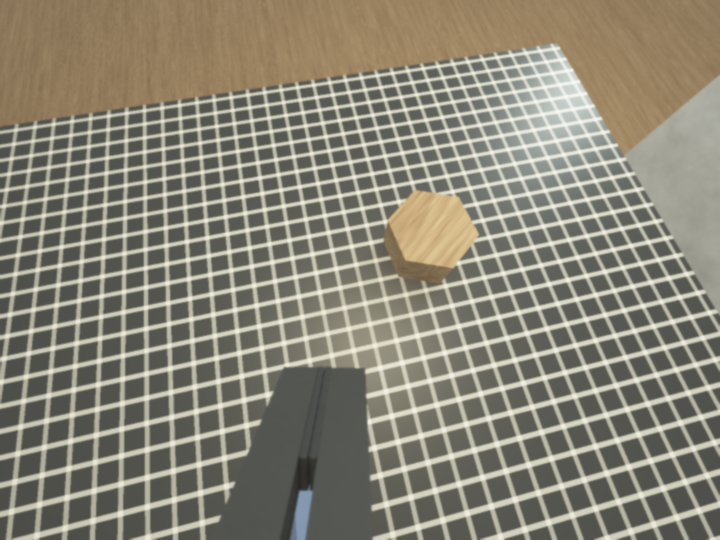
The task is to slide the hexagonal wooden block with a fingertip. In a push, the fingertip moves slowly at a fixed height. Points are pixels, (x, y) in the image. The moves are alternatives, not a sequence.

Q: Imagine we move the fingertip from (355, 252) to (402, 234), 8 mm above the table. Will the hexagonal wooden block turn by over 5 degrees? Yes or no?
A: Yes

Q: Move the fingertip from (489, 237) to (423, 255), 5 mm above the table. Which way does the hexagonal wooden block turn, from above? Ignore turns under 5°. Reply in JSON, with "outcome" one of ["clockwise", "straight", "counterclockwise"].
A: {"outcome": "clockwise"}

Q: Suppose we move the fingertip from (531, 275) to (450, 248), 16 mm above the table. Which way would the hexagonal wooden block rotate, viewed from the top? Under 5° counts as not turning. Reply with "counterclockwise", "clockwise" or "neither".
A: neither
